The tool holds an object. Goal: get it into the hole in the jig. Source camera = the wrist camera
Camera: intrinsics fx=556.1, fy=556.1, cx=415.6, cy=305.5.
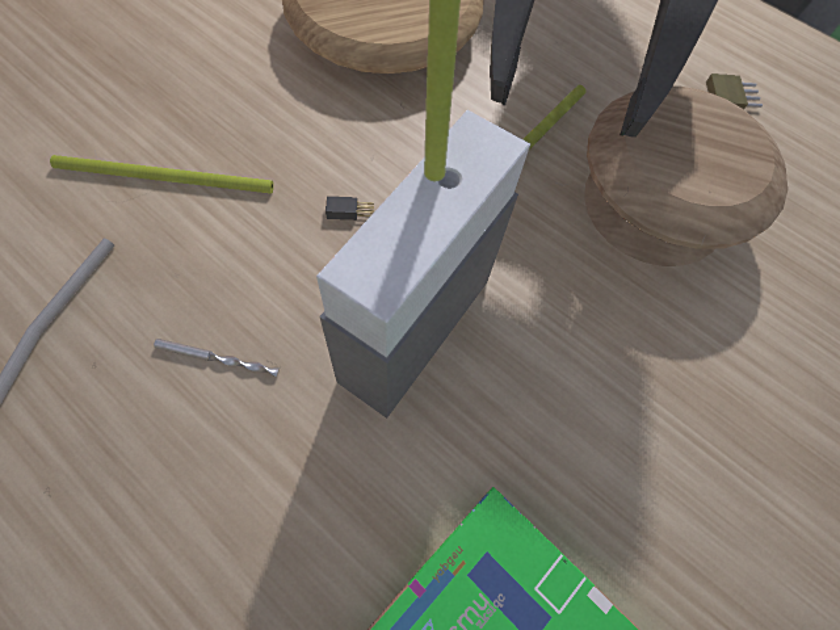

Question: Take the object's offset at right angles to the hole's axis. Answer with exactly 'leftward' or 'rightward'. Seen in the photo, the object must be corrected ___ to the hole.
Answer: rightward

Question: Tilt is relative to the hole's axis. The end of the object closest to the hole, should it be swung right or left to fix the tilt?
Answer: It should be swung left.

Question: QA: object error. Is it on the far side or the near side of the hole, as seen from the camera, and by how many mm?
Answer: Far side, 1.0 mm

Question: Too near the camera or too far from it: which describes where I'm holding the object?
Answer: Too far from it.

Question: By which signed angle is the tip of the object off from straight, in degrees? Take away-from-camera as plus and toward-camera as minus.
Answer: +2°

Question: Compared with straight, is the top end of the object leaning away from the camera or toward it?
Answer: Toward

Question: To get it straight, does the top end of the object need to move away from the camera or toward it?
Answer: Away
